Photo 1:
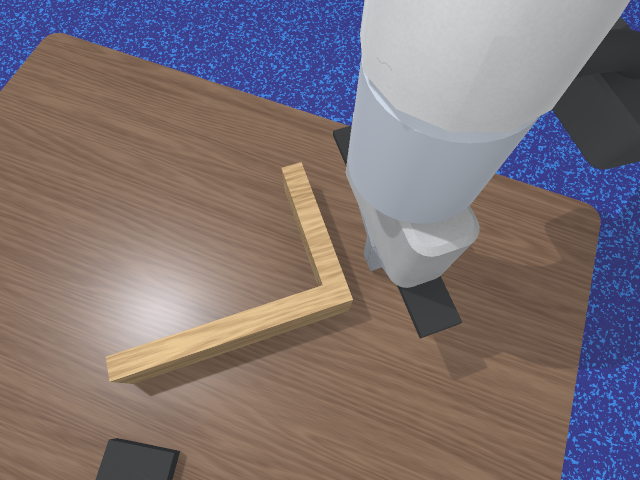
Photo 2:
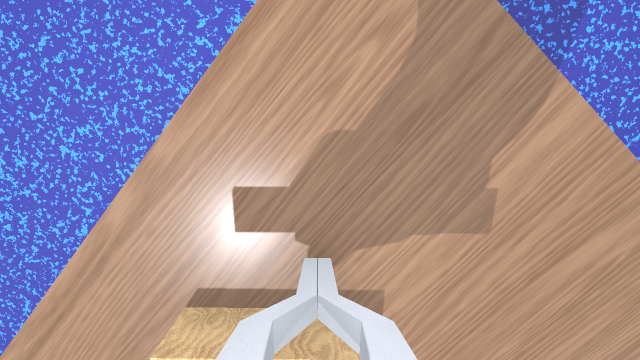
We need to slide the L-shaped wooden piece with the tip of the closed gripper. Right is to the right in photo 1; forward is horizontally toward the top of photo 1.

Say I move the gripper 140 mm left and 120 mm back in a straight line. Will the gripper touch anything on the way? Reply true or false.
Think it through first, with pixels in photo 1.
Path of the gripper's tip: (374, 259) to (154, 447)
Height above the table: 5 mm to 5 mm
After 25 mm, a finger hits the L-shaped wooden piece at (337, 259).
Answer: true
